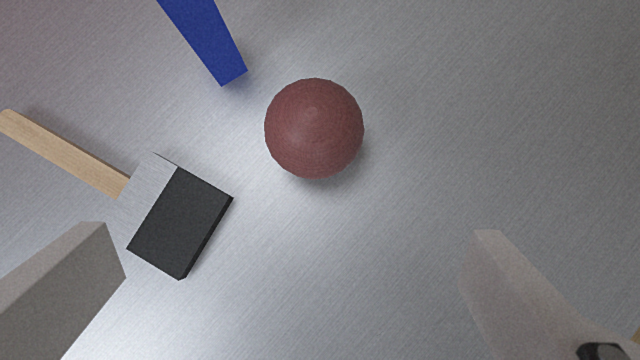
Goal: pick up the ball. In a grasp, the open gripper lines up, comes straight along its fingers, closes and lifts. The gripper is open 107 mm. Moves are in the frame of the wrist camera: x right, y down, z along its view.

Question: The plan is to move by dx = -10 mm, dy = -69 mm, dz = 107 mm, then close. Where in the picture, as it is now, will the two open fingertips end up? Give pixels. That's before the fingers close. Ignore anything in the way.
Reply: (211, 109) and (371, 112)

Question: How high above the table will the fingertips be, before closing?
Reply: 40 mm

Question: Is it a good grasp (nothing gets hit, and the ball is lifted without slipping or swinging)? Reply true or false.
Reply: true
